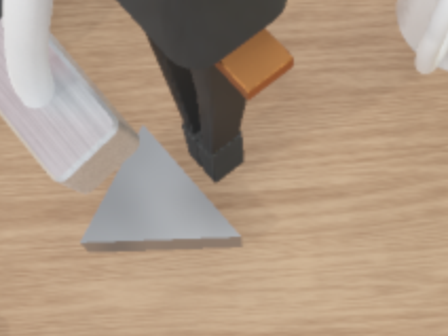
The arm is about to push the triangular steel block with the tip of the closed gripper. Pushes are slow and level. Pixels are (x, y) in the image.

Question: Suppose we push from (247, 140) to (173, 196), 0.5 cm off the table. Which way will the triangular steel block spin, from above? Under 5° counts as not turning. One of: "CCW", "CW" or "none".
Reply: none
